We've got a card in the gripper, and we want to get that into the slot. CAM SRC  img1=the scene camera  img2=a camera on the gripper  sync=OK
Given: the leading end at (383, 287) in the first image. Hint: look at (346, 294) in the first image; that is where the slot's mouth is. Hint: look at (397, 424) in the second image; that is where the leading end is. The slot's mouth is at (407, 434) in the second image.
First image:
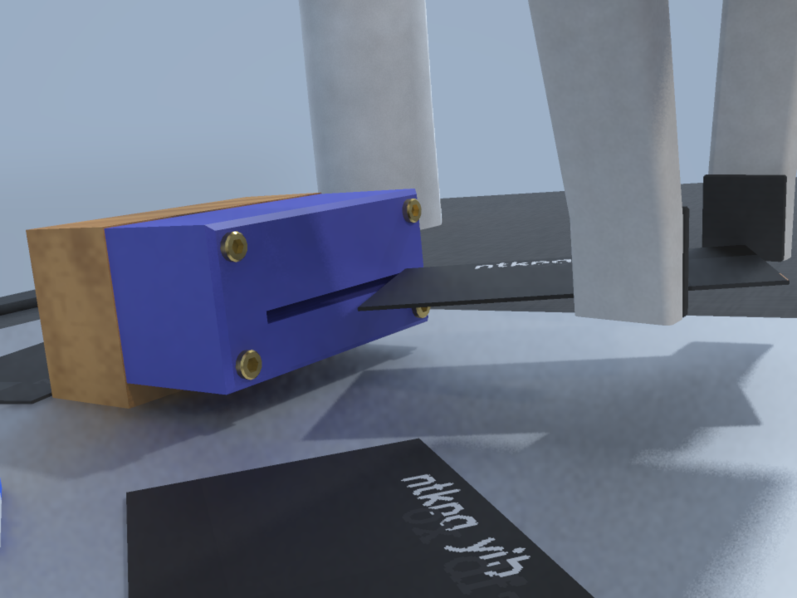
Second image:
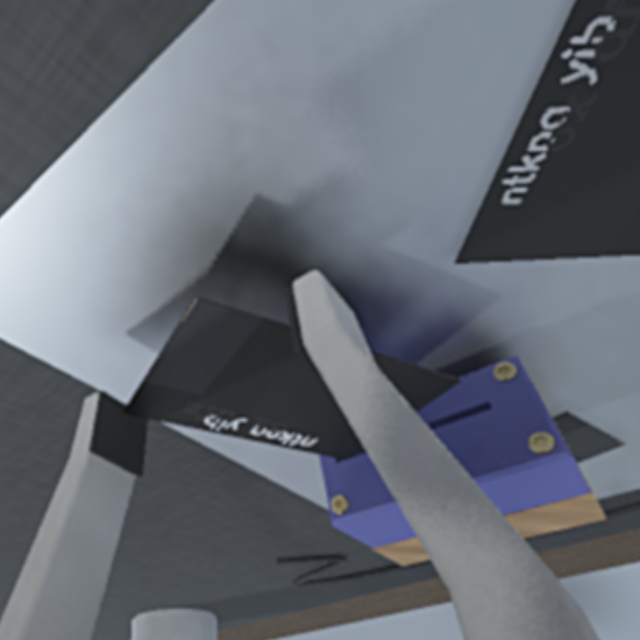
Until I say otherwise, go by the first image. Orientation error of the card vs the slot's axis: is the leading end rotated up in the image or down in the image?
down
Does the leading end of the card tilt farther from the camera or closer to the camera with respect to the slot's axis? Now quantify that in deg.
closer, 25 degrees
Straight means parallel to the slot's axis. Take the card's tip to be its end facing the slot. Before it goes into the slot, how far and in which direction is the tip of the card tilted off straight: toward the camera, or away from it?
25° toward the camera
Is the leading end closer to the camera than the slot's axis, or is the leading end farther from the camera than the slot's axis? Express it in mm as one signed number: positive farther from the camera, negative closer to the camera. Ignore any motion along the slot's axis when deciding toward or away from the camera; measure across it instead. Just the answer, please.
-1.6
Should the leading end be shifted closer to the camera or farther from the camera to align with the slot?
farther
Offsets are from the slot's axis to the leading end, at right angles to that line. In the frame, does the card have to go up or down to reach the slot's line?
It has to go down in the frame.
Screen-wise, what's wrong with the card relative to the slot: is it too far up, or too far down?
It's too far up on the screen.
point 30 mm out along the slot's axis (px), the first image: (447, 296)
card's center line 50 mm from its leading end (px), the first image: (597, 273)
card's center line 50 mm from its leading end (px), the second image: (268, 391)
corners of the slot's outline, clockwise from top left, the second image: (334, 456), (488, 400), (492, 408), (336, 463)
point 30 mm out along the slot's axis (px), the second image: (370, 399)
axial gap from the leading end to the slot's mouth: 12.9 mm
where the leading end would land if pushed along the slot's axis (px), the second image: (412, 438)
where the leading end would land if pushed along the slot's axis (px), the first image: (342, 286)
